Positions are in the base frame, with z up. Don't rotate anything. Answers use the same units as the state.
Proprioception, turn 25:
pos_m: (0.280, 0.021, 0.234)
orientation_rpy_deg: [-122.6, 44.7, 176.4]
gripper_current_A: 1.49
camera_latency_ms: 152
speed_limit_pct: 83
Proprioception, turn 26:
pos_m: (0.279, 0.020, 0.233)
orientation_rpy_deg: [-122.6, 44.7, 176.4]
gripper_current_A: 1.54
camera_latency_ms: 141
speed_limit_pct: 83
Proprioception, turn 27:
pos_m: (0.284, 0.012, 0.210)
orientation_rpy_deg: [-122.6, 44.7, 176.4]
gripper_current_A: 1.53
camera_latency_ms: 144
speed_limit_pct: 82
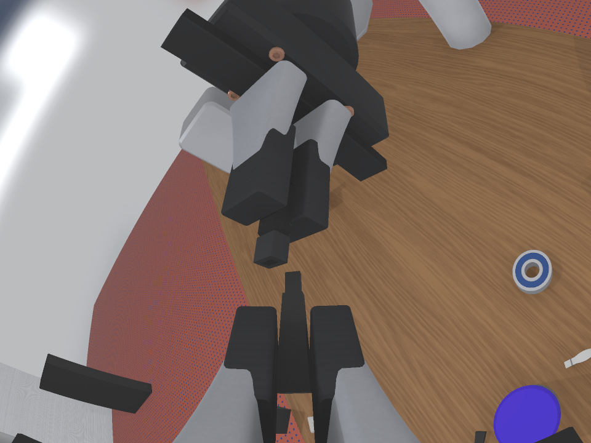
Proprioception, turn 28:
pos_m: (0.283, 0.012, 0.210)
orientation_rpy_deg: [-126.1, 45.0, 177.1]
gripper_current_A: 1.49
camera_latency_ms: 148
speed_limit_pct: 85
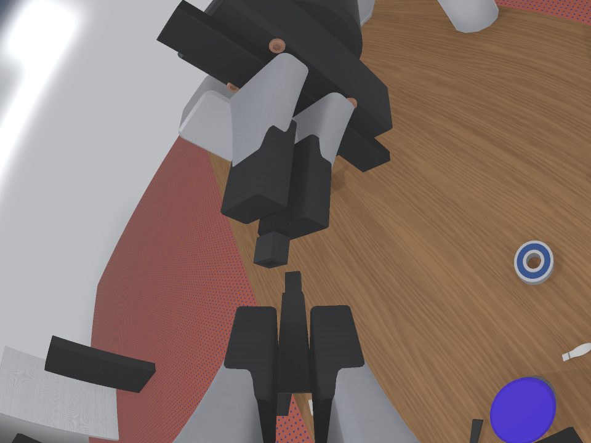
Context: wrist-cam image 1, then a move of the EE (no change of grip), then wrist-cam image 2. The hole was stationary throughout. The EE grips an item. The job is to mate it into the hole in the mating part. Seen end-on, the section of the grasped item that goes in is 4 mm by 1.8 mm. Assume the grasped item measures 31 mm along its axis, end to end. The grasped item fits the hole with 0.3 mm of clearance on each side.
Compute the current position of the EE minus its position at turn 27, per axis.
(-0.001, 0.000, 0.000)
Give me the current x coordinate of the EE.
0.283 m
